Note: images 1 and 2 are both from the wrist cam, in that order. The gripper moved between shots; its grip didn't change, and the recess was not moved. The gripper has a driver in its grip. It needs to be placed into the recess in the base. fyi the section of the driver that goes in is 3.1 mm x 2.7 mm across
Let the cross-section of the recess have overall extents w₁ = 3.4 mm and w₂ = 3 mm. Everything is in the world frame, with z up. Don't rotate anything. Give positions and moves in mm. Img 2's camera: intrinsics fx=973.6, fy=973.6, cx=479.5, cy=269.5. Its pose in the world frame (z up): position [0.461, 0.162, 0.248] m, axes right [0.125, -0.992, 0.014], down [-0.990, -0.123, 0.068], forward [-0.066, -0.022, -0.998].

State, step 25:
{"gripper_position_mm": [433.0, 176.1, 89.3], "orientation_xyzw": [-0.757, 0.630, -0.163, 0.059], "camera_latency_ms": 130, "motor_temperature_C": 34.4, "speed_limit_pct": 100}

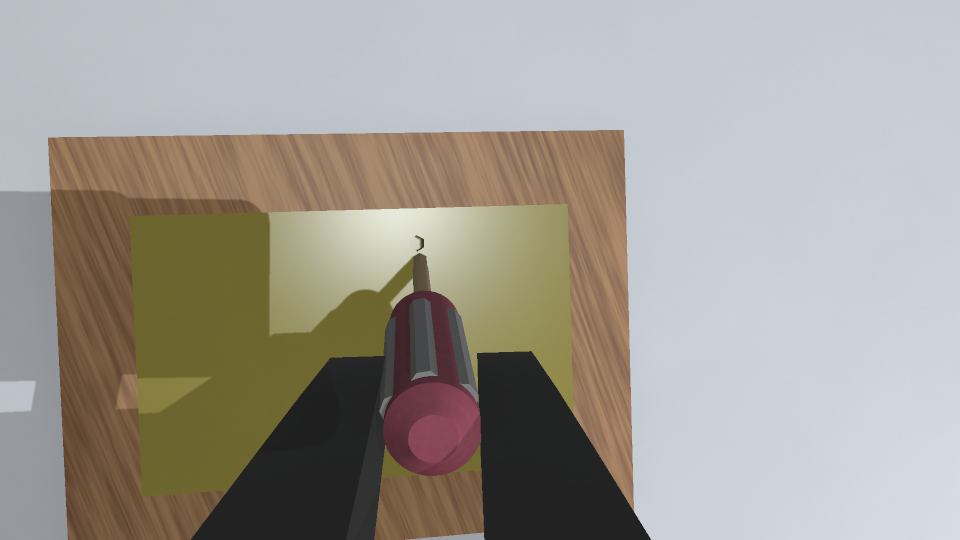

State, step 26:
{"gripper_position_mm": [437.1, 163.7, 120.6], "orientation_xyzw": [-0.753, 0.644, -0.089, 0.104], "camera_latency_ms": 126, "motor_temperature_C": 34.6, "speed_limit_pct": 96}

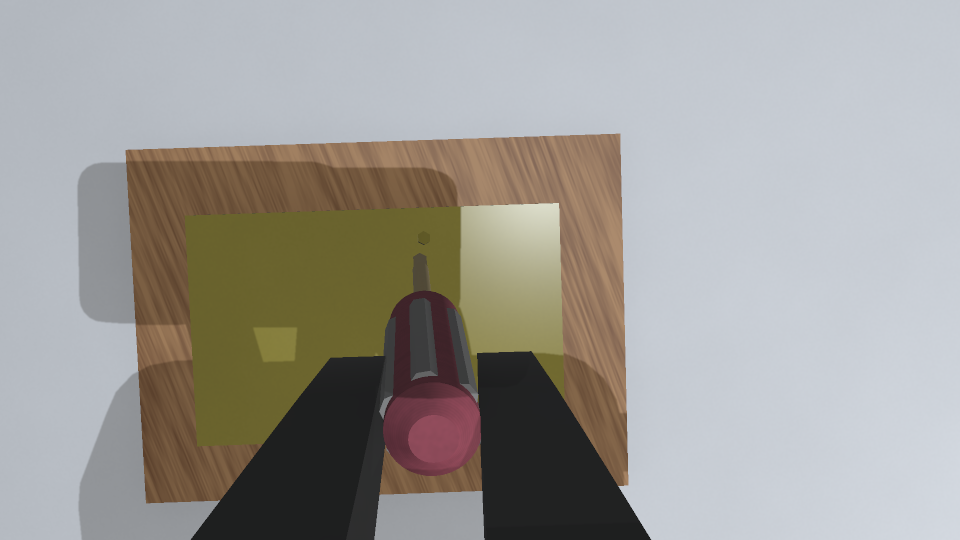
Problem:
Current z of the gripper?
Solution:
120.6
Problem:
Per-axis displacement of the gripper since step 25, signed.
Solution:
[4.1, -12.4, 31.3]
